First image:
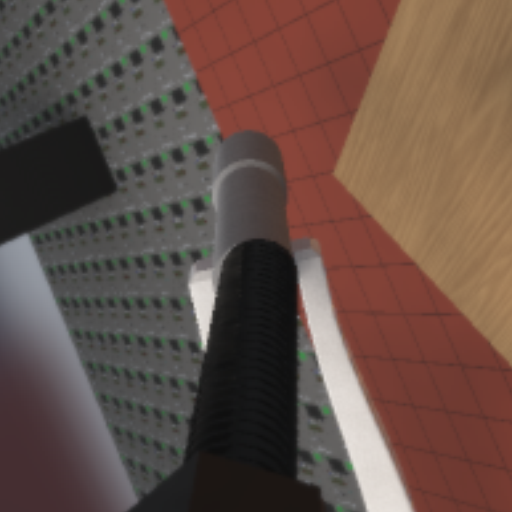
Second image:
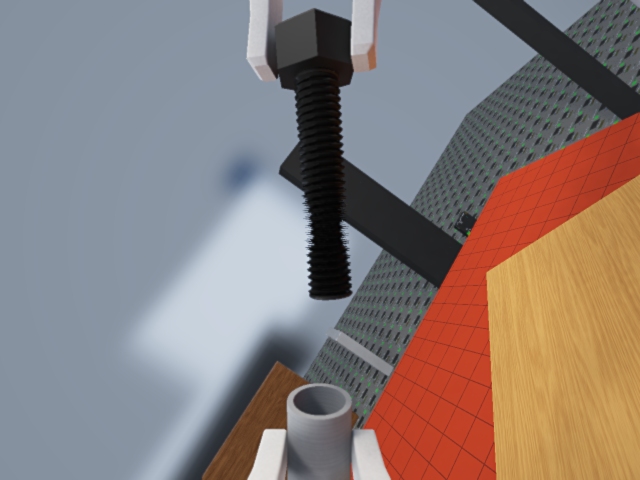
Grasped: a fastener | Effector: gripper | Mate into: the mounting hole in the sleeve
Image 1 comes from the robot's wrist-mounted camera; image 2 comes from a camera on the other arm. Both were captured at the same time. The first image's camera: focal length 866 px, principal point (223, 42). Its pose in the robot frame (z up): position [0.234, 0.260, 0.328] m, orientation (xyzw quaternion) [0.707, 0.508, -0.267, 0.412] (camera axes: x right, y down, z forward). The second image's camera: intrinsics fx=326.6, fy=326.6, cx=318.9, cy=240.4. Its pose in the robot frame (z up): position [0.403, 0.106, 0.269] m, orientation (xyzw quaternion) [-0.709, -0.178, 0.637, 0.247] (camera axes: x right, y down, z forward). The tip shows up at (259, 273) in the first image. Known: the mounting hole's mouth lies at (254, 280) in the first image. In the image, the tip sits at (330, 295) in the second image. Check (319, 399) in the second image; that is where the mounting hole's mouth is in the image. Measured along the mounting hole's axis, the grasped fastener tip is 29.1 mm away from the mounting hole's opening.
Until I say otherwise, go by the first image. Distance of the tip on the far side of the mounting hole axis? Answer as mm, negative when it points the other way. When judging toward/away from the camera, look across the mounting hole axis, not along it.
-16.0
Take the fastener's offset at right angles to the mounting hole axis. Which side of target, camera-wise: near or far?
Near.
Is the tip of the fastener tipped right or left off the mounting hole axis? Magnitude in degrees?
Right, 4°
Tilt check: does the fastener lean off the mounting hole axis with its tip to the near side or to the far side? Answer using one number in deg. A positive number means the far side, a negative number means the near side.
1
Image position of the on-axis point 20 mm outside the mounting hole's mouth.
(256, 323)
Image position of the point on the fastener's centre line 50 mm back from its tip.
(244, 426)
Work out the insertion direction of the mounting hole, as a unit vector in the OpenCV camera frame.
[0.01, -0.19, 0.98]
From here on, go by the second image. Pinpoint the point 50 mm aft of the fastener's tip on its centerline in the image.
(321, 151)
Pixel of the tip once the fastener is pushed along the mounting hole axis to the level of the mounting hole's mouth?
(330, 375)
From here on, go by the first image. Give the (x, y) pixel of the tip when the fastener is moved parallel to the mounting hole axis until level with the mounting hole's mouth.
(256, 217)
